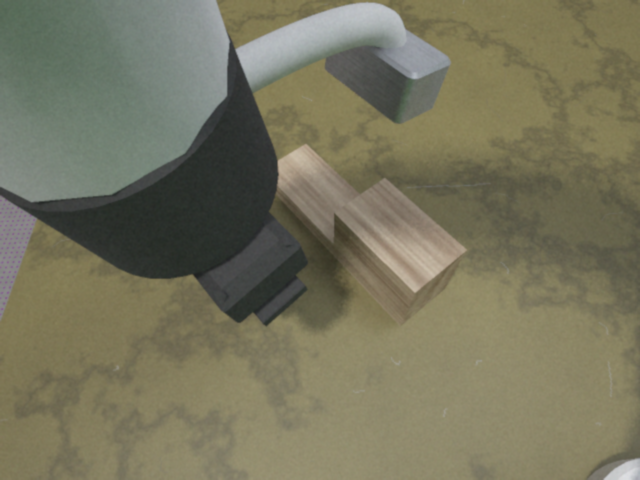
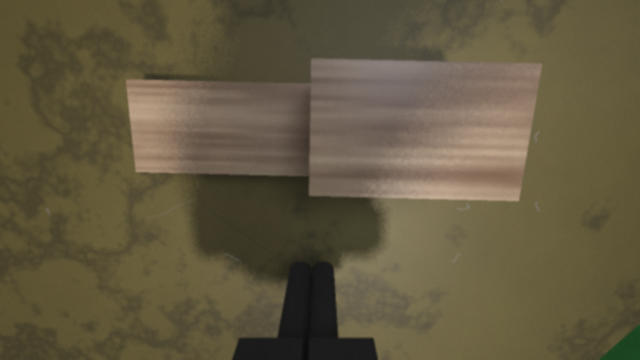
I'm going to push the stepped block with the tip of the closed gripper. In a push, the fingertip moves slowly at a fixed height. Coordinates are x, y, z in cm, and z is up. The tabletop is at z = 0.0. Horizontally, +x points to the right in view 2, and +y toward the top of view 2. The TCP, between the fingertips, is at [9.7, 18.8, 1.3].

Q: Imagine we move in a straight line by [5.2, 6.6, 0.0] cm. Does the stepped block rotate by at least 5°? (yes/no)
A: yes

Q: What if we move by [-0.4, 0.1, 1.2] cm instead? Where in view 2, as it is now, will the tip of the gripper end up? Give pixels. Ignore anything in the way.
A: [301, 289]

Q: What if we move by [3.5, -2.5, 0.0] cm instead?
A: [378, 320]
